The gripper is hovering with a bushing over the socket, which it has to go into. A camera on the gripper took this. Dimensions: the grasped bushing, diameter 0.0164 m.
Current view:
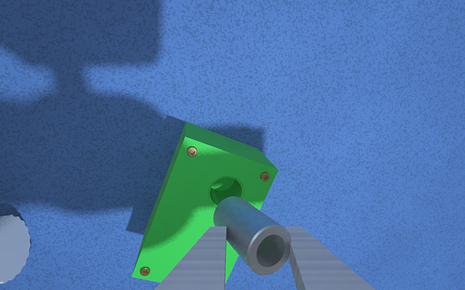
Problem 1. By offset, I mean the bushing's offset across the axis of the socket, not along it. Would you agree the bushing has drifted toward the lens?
Yes
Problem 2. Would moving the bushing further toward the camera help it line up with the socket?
No
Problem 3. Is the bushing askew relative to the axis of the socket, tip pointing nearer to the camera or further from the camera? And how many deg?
Further, 3°
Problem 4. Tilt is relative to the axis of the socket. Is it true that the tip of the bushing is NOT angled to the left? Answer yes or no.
no
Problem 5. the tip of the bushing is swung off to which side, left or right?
left
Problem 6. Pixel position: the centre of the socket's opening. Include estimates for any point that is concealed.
(226, 193)
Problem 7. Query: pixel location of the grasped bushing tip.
(231, 215)
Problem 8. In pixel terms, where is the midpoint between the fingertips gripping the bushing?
(255, 232)
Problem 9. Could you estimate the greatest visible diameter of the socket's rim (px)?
33 px
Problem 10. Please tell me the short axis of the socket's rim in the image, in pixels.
29 px
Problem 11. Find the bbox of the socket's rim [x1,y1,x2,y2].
[210, 178, 242, 208]
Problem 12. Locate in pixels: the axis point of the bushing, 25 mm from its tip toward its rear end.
(262, 243)
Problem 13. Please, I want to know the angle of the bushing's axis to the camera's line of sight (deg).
33°
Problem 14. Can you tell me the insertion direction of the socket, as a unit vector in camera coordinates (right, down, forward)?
[-0.17, -0.26, 0.95]
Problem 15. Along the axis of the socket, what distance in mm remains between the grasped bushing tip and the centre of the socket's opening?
23 mm
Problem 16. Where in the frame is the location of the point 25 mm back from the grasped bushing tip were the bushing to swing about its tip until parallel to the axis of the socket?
(244, 255)
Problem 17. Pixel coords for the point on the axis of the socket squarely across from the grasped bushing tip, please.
(234, 217)
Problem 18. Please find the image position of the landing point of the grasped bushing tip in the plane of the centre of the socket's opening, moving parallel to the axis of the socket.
(224, 191)
